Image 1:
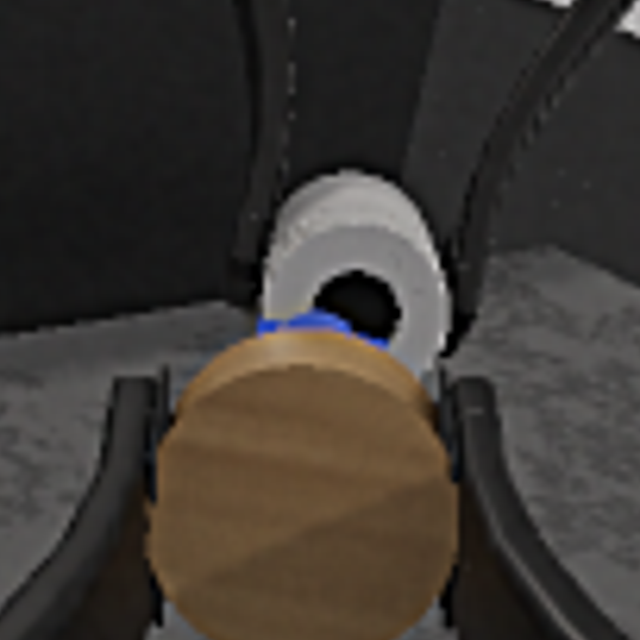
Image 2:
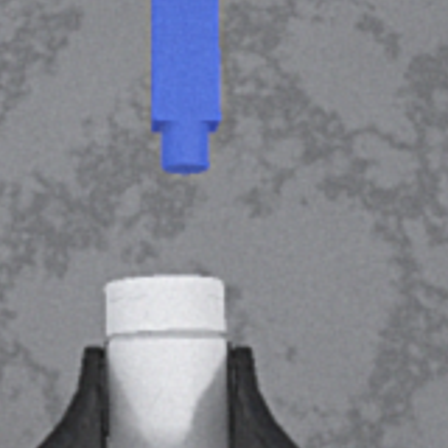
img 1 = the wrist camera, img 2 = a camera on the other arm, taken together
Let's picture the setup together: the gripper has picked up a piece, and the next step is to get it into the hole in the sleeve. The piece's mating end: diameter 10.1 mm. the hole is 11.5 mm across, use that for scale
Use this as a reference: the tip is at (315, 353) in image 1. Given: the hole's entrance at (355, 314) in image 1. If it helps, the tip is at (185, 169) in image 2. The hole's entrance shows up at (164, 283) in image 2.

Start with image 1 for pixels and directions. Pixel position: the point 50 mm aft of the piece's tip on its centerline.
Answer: (306, 465)
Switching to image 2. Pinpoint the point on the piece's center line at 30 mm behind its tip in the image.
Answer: (184, 37)
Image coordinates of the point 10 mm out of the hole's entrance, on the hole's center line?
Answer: (162, 235)
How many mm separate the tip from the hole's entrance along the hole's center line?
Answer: 24 mm
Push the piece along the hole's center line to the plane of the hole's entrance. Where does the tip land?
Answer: (189, 283)
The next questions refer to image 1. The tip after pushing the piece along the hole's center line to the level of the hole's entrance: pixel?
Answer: (315, 309)
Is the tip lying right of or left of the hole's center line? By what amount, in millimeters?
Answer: Left, 5 mm
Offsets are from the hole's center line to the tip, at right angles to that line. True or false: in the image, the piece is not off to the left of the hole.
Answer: False
